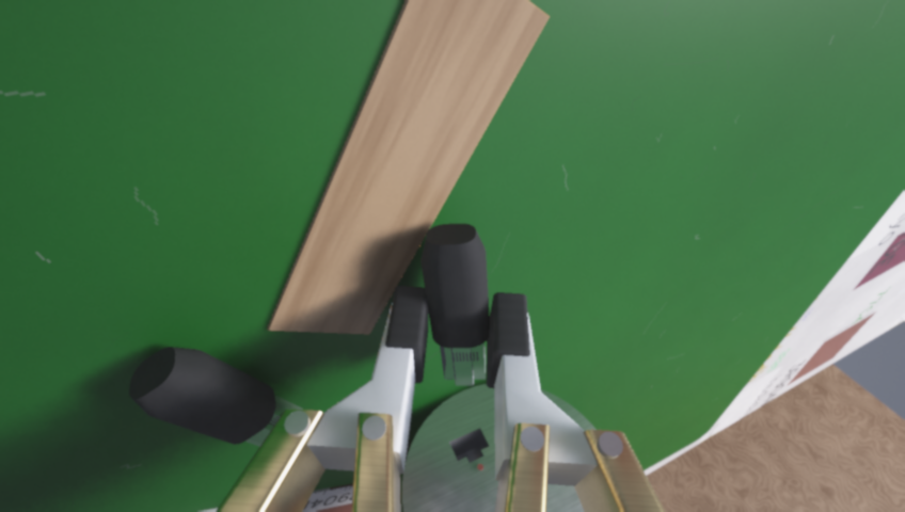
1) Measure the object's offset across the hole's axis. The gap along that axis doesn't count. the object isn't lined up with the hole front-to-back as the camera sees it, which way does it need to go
forward, toward the camera
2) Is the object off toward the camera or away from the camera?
away from the camera
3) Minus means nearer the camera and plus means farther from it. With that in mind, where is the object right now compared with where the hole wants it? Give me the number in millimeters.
+2.2 mm
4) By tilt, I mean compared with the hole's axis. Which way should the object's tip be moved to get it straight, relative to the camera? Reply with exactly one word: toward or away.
away
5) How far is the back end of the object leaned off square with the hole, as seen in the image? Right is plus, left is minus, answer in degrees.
-5°
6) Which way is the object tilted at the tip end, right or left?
Right
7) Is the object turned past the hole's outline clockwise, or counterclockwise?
clockwise
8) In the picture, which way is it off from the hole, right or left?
left
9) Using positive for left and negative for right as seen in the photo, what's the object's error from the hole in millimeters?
+1.5 mm
